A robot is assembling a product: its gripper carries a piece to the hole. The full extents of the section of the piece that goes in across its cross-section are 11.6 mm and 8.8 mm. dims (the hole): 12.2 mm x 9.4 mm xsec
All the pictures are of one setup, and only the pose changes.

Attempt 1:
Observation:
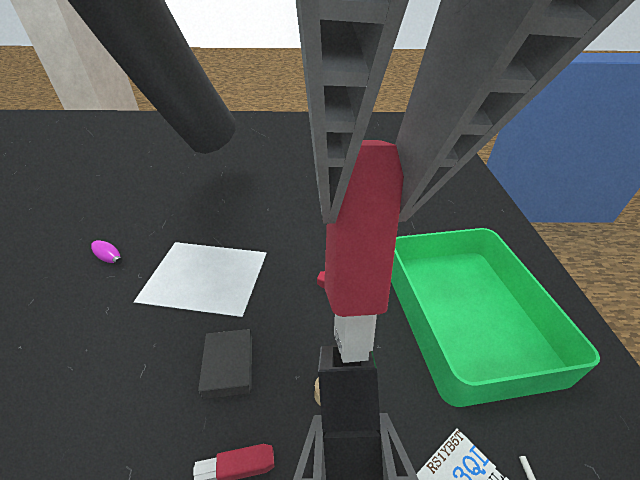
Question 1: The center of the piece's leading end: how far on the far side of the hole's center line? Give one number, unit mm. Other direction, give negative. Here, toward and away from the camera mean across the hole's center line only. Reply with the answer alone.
0.9
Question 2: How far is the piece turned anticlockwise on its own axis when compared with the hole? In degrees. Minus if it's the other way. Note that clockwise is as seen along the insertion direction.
12
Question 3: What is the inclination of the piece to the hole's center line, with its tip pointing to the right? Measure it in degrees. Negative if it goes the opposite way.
-7
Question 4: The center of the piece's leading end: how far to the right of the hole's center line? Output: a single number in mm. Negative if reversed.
1.2
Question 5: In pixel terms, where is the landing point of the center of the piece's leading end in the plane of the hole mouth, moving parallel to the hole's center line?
(350, 354)

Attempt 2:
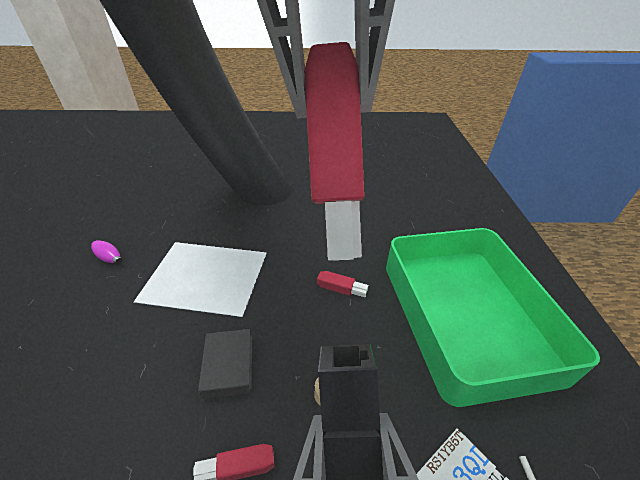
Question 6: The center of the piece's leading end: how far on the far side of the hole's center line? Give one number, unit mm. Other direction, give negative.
3.4
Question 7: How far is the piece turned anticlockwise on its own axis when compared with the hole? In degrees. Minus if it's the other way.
0
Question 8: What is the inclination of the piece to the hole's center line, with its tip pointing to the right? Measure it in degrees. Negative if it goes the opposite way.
-1
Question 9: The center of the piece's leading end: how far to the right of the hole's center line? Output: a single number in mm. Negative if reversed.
0.3
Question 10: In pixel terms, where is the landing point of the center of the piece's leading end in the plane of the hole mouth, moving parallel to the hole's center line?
(346, 350)

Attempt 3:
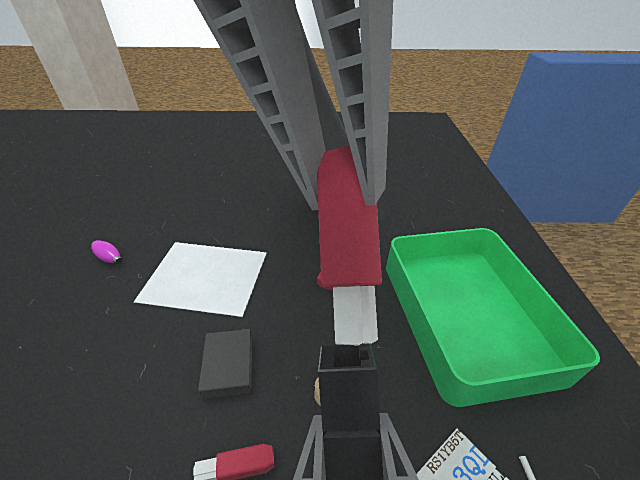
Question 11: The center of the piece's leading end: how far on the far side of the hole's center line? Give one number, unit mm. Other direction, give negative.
2.0
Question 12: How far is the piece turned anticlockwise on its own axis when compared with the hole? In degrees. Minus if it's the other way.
-24
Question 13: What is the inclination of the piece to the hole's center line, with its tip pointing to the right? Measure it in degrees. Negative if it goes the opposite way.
-1
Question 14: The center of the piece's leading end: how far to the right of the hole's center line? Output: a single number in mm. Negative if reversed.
2.7
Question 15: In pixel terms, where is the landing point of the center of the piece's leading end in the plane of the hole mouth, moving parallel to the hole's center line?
(356, 352)

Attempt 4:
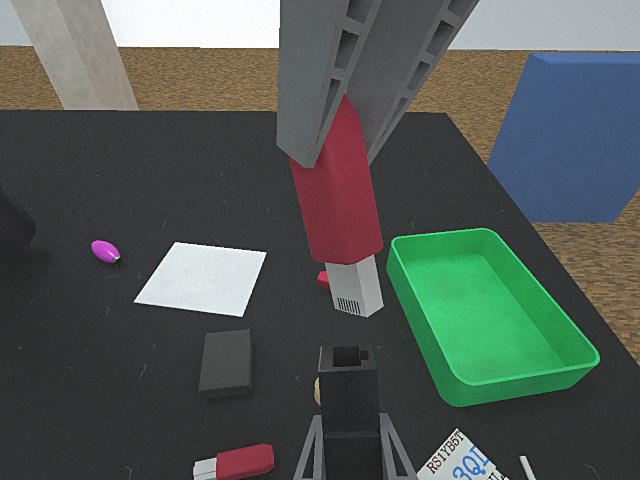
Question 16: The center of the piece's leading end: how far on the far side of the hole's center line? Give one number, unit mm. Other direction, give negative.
1.2
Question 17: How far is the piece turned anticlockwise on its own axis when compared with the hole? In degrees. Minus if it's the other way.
43
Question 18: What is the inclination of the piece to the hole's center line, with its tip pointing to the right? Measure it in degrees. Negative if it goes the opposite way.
8
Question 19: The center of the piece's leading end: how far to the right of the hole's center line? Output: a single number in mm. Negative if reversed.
4.1
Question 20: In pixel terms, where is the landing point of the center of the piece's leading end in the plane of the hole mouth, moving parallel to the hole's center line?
(361, 353)

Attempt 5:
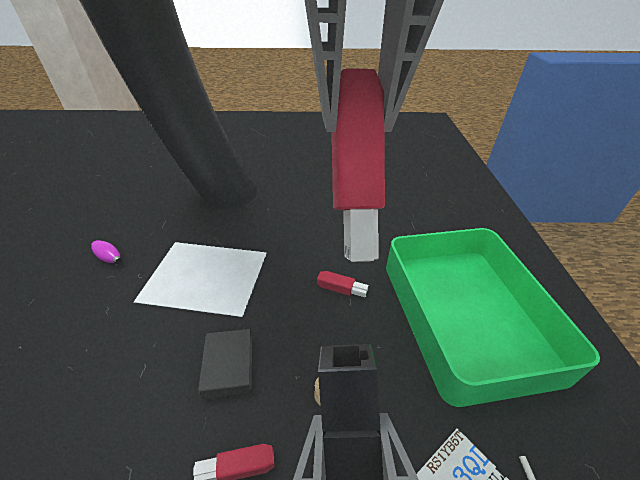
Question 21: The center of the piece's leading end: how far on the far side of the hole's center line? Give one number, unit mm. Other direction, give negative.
14.1
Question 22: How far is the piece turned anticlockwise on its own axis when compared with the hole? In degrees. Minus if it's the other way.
8
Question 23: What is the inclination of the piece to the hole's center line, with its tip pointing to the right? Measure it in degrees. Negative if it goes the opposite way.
-3
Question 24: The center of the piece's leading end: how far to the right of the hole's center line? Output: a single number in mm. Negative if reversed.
5.2
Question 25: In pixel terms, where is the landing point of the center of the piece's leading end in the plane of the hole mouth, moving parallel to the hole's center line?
(363, 335)

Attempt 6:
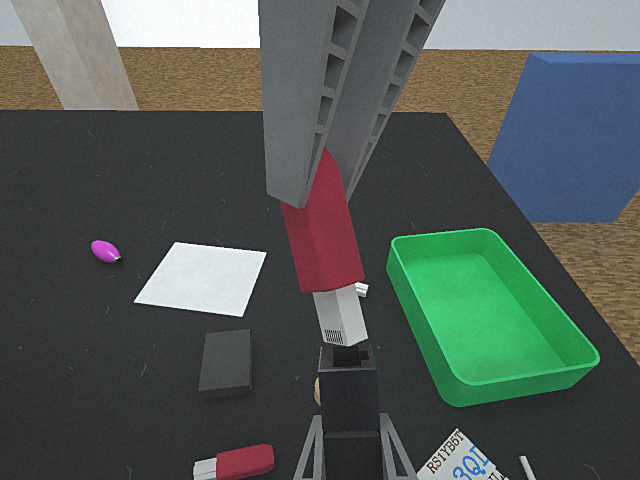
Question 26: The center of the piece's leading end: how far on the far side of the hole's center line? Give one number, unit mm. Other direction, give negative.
2.0
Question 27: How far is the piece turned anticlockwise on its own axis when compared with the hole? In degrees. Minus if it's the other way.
36
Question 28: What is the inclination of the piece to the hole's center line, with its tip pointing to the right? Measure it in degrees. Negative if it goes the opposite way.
9
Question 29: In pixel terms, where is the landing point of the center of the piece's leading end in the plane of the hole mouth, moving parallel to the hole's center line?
(346, 352)

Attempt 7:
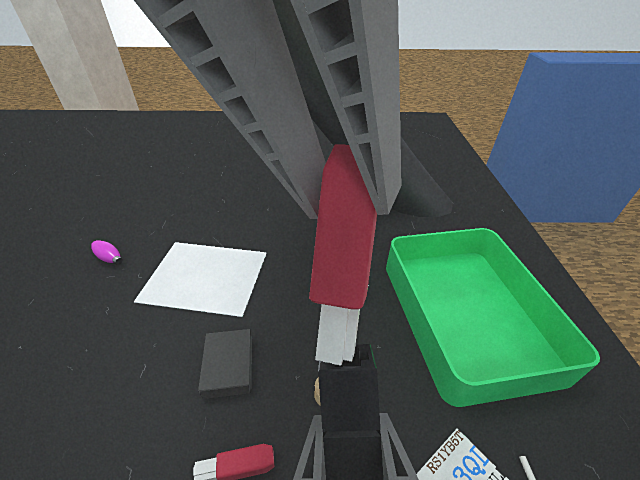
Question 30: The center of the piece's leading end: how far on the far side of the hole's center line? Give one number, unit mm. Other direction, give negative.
-0.8
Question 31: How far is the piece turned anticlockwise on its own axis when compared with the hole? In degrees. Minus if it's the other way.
-10
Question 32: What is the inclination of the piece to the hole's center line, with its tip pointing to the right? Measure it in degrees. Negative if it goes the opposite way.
-10
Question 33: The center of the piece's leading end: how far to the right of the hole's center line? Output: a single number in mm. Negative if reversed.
-3.6
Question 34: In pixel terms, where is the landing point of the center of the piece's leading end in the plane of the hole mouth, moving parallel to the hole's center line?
(332, 357)
